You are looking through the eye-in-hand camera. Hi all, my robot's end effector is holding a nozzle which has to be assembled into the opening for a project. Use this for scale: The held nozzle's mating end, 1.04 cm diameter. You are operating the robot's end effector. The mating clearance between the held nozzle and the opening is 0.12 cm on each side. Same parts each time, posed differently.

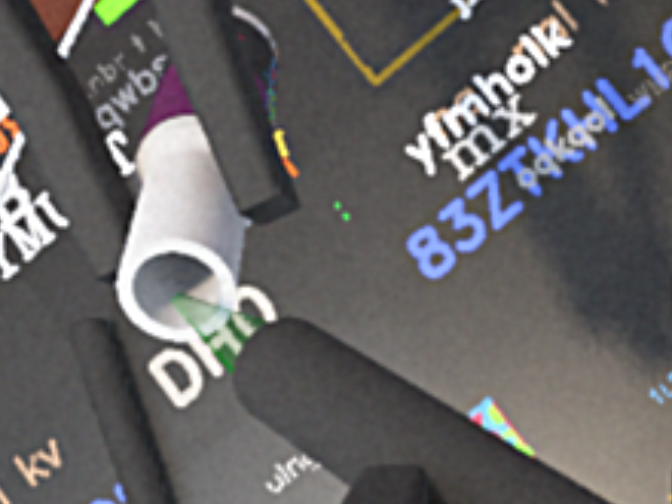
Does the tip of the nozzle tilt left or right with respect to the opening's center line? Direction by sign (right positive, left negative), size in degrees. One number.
-27
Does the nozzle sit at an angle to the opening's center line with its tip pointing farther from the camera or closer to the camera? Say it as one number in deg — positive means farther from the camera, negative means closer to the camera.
18

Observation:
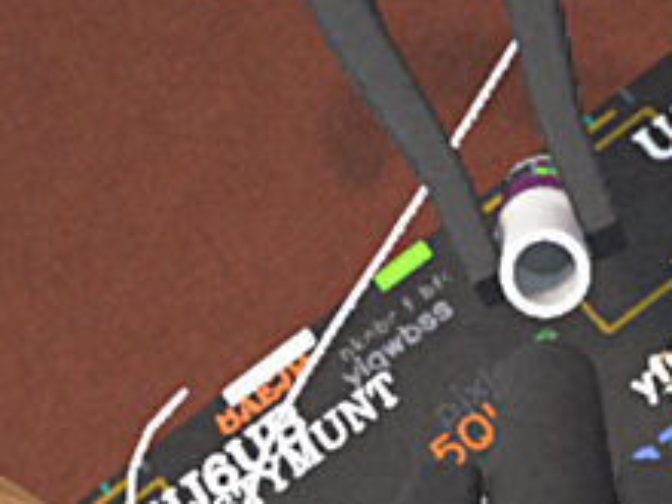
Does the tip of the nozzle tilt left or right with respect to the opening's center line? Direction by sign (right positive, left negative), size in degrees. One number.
0
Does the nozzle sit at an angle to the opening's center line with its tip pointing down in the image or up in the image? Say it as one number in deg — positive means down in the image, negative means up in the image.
0
